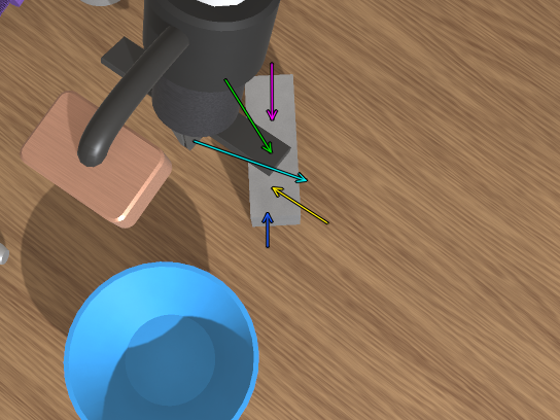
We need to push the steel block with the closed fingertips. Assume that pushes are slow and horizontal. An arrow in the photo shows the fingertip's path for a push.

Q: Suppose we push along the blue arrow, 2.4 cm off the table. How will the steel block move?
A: It slides along with almost no turn.
